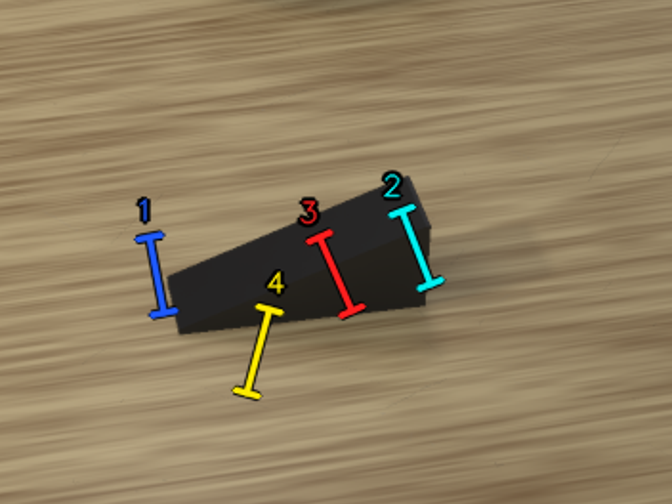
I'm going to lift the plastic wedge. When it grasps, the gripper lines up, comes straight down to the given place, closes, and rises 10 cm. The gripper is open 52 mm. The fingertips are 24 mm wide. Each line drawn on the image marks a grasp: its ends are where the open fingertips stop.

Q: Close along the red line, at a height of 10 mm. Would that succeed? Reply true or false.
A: true
